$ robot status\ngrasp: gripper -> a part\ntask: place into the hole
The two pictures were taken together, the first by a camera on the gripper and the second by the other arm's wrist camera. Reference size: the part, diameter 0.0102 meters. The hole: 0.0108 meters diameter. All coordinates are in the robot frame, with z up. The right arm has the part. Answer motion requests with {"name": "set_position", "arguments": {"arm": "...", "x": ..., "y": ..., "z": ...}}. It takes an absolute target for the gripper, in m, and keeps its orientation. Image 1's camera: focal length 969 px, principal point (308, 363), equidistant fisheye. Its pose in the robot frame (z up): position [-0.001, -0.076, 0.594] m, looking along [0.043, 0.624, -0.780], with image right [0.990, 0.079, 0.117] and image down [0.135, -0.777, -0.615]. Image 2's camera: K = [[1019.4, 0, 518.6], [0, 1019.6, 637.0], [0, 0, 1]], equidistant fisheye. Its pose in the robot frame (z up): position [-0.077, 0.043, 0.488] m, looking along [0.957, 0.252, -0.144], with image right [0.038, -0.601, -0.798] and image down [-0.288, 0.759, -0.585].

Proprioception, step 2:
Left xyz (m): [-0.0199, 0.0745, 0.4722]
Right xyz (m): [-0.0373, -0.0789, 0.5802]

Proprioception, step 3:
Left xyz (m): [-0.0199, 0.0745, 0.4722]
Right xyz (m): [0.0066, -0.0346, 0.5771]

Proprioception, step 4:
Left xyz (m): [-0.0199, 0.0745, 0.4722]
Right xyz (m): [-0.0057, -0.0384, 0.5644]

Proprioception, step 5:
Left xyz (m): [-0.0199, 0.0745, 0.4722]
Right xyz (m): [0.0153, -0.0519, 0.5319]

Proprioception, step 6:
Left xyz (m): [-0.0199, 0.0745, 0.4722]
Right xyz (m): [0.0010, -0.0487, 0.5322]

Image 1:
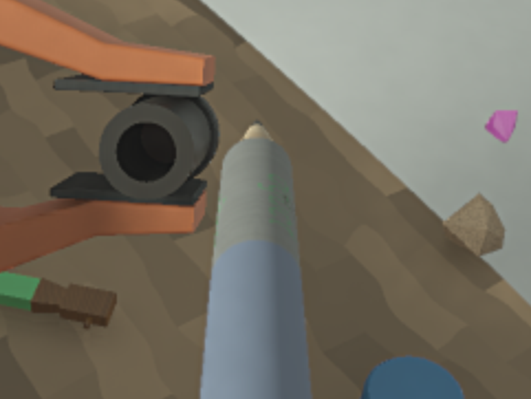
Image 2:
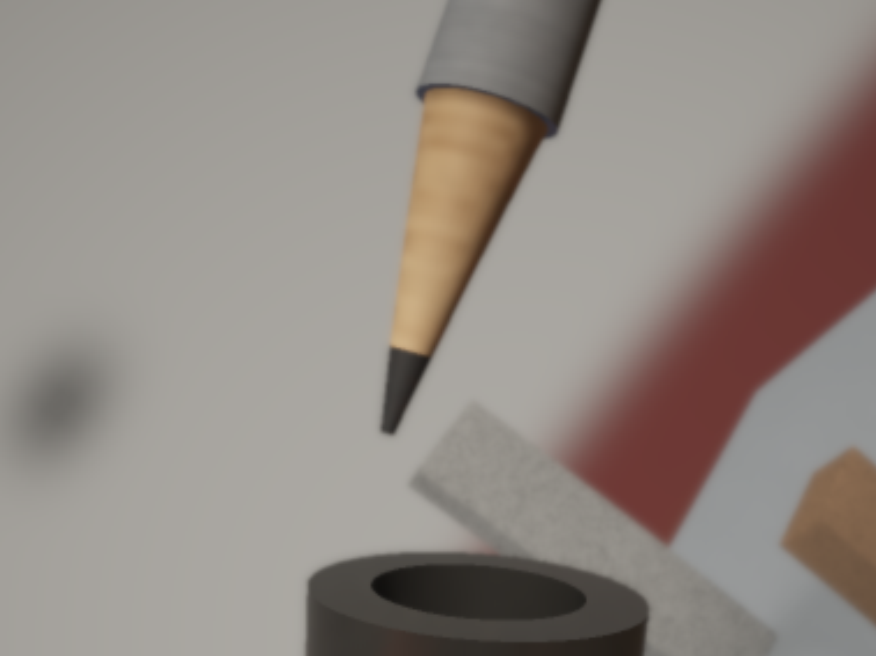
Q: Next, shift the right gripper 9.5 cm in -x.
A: {"name": "set_position", "arguments": {"arm": "right", "x": -0.0940, "y": -0.0487, "z": 0.5322}}
